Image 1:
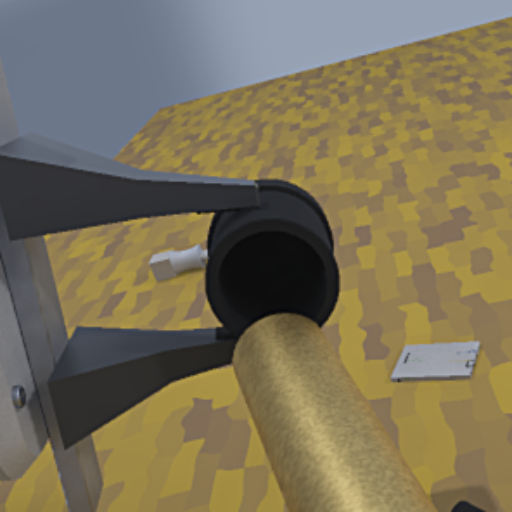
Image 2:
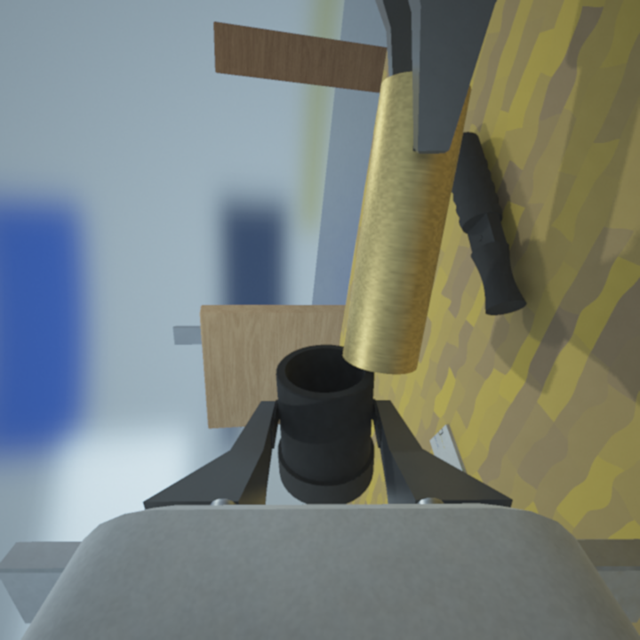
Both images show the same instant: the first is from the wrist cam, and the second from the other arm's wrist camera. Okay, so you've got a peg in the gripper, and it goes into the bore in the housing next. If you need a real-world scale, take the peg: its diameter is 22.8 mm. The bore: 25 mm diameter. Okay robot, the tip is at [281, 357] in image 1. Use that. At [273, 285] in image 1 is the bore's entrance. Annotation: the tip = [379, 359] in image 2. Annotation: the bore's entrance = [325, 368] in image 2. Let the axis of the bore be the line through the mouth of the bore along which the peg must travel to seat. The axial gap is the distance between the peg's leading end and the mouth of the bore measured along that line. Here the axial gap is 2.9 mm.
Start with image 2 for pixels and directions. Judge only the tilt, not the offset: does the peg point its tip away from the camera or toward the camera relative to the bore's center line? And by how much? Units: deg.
Toward, 12 degrees
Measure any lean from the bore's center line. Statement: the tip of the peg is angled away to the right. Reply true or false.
false
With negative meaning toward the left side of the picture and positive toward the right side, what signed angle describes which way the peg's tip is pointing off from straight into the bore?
-7°
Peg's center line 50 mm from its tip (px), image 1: [349, 490]
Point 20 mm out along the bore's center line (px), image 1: [275, 314]
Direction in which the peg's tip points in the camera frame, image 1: [-0.35, -0.50, 0.80]
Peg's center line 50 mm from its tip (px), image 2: [408, 189]
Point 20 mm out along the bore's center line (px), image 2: [324, 309]
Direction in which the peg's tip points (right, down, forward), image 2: [-0.12, 0.96, 0.24]
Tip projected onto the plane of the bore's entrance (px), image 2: [379, 367]
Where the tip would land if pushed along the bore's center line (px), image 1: [281, 352]
